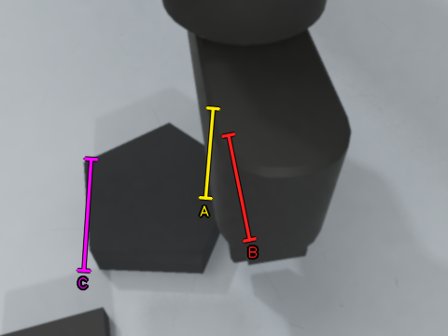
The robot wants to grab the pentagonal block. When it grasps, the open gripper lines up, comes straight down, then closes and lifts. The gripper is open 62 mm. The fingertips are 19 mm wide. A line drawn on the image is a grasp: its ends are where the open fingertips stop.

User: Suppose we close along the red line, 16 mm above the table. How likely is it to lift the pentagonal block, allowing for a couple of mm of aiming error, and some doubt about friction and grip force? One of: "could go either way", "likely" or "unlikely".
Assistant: unlikely
